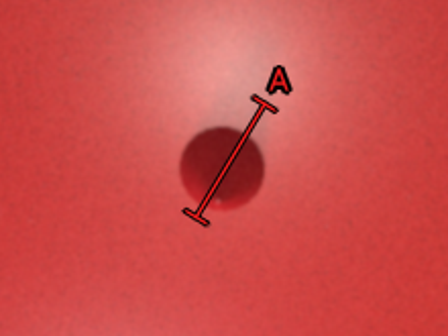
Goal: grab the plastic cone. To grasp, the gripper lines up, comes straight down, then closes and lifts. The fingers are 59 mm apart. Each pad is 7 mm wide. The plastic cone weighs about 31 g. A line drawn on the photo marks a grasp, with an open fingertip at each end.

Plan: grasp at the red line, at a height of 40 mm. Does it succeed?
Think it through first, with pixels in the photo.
Open fingertips: (196, 217) and (264, 104)
Way in: clear.
The fingers overlap it by 25 mm from their tips.
Width at the pads: 17 mm
Once gripped, the pads press on it about 20° from head-on.
Weight: about 31 g
Center of mass: (221, 176), 2 mm horizontally from the middle of where it's gripped
The pads can hold that.
Answer: Yes.
